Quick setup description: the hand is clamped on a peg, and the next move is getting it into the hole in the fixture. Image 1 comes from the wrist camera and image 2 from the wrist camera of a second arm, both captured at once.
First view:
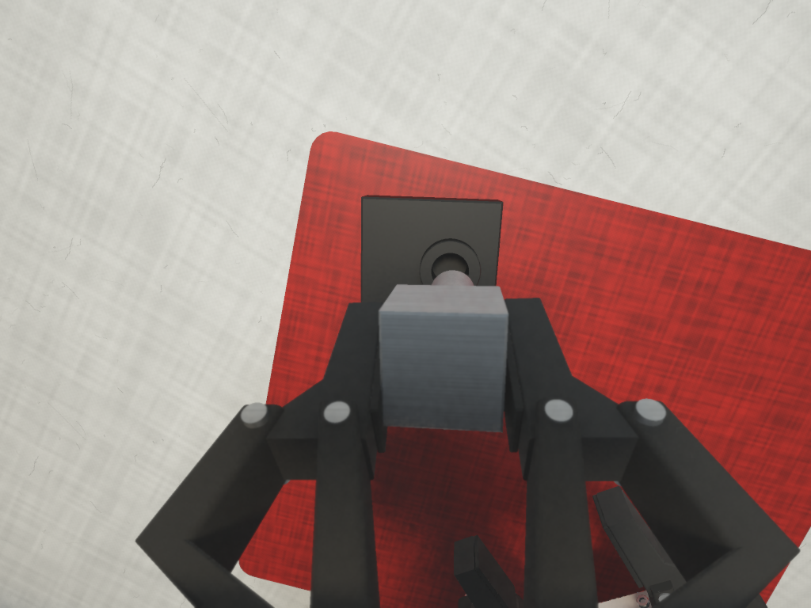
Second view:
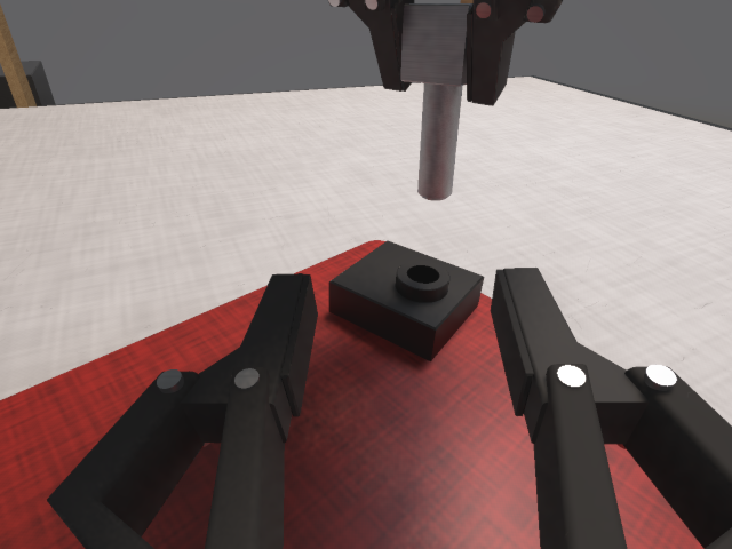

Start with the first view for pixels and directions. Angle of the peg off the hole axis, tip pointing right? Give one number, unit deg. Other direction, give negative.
3.3

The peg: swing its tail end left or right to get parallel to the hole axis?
right

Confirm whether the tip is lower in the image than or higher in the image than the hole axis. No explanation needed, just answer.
higher
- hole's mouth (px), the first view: (450, 271)
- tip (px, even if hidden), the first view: (452, 290)
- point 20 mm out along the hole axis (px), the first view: (451, 282)
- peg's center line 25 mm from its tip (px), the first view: (450, 310)
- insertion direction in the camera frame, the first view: [0.07, -0.26, 0.96]
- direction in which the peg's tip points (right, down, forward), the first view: [0.13, -0.25, 0.96]
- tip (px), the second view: (434, 196)
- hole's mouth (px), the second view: (423, 274)
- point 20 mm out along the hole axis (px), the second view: (427, 237)
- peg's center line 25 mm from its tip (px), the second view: (439, 137)
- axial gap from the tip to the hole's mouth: 39.4 mm
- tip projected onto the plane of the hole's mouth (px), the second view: (424, 272)
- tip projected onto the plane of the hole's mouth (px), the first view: (450, 268)
